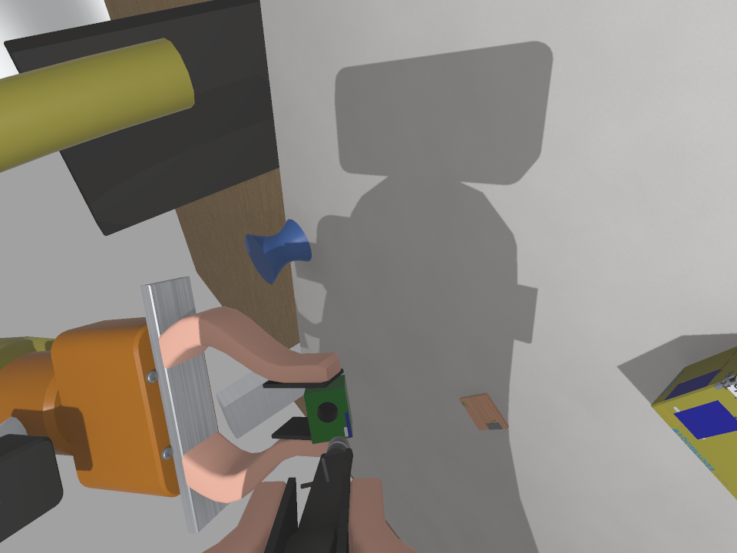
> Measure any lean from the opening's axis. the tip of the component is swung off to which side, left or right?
right
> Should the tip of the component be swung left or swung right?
It should be swung left.
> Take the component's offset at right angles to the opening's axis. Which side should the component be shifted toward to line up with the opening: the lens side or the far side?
the lens side
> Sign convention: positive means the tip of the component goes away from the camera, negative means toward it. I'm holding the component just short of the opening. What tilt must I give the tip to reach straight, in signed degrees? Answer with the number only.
-5
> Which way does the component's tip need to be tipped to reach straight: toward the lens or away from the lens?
Toward the lens, by 5°.
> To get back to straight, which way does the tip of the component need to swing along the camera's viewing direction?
Toward the camera
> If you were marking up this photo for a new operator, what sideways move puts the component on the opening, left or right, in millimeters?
Left, 5 mm
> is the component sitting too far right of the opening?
yes
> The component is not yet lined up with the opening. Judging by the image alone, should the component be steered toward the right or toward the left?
Toward the left
